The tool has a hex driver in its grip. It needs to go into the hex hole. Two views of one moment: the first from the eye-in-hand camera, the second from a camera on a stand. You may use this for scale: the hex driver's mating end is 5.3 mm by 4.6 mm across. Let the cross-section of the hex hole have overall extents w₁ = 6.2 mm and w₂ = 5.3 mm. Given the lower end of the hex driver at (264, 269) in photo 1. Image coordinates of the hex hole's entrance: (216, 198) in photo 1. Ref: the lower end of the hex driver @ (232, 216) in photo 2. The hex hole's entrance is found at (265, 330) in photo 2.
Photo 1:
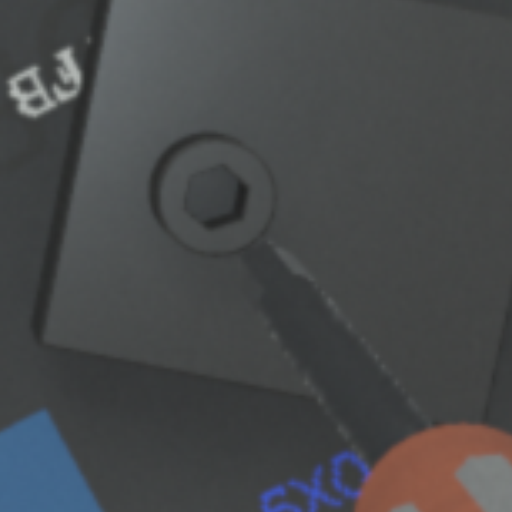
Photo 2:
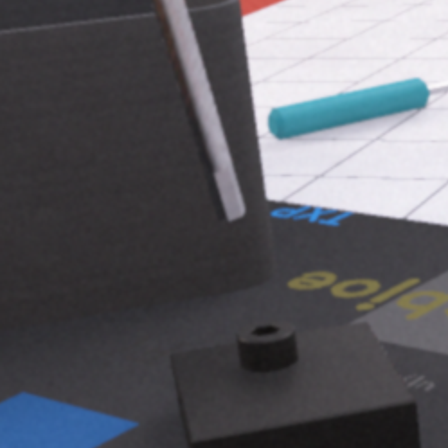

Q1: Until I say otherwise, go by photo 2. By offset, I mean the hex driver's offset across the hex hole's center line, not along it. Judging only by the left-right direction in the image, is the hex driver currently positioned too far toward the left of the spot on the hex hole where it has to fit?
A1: Yes

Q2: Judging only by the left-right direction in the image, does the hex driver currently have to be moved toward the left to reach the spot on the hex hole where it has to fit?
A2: No
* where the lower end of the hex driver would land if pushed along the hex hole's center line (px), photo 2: (249, 335)
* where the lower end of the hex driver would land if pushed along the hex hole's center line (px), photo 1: (226, 234)

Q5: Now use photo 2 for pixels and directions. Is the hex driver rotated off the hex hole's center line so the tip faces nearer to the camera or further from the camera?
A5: further
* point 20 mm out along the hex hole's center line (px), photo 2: (251, 230)
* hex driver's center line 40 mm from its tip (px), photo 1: (395, 441)

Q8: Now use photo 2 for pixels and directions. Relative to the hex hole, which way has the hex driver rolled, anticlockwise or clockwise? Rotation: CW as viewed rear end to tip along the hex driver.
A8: anticlockwise

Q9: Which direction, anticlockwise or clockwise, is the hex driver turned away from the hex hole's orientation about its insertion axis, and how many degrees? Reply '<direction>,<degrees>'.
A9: anticlockwise,10

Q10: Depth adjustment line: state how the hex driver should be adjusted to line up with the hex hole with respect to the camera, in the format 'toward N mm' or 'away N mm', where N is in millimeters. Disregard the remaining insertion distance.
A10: away 2 mm

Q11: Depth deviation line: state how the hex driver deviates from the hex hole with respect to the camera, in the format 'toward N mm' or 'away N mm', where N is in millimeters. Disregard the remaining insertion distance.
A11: toward 2 mm
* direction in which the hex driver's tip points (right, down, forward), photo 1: [0.01, -0.22, 0.98]
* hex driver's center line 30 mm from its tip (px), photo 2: (185, 60)
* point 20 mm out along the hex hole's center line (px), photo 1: (247, 223)

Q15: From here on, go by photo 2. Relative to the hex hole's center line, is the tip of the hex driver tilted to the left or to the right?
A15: right

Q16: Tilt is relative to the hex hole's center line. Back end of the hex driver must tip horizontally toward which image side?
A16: Right

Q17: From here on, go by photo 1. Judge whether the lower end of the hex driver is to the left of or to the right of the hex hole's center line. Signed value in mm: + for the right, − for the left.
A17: +1

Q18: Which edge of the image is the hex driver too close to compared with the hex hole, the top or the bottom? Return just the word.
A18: bottom

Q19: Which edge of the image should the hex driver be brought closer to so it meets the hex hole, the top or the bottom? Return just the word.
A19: top
